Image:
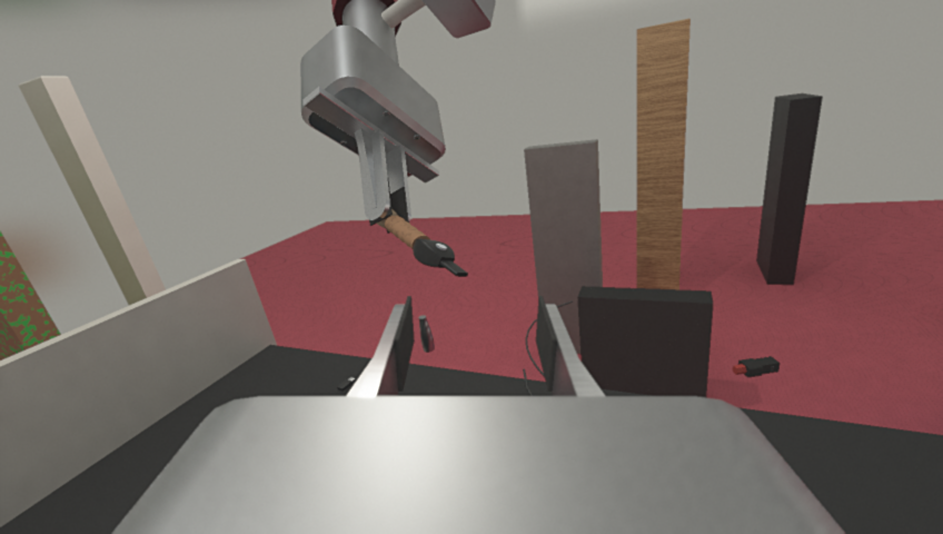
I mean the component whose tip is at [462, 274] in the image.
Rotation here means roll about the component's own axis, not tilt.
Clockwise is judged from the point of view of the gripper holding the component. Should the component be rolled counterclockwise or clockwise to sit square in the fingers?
counterclockwise
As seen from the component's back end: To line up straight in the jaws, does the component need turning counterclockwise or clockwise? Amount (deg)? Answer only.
counterclockwise, 14°
